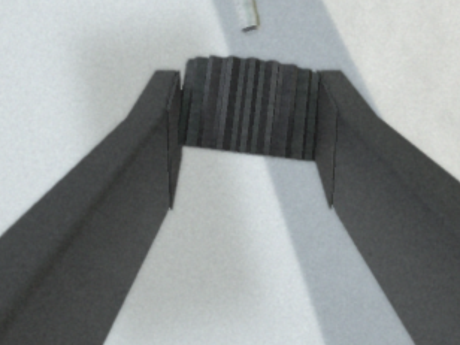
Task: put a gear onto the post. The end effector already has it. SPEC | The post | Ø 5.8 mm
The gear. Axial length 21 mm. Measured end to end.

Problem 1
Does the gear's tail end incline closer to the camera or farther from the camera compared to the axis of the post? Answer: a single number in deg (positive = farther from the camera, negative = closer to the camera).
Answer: 3.6
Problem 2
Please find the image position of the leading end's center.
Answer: (253, 70)
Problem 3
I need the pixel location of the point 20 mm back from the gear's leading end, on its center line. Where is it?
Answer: (244, 149)
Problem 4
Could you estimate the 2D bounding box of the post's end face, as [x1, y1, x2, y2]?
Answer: [244, 30, 259, 35]
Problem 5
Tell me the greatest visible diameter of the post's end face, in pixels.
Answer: 15 px
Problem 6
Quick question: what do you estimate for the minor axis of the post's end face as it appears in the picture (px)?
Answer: 5 px
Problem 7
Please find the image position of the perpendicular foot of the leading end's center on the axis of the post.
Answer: (259, 68)
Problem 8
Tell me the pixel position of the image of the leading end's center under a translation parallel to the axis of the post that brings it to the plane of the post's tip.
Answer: (246, 34)
